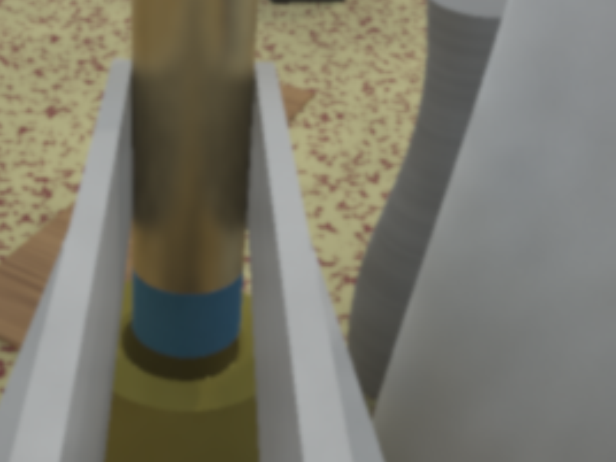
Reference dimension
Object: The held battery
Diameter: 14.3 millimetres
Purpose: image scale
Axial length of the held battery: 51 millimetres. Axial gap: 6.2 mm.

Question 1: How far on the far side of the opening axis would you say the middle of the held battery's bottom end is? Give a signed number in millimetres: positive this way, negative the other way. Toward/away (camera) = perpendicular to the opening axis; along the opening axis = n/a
-4

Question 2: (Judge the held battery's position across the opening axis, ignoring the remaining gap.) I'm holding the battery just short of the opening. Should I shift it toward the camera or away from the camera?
I should shift it away from the camera.

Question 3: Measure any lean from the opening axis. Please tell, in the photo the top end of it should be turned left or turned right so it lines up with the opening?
right

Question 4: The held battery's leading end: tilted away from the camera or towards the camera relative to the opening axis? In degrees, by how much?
towards, 1°

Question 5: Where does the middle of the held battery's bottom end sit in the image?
(186, 325)

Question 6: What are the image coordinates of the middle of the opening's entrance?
(180, 337)

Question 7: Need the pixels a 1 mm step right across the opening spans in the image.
7.2

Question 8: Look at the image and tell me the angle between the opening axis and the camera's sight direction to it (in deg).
49°

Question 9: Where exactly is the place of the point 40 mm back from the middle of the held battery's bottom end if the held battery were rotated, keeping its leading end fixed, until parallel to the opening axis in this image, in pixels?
(212, 55)

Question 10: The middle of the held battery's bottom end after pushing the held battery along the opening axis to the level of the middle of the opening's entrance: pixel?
(182, 358)
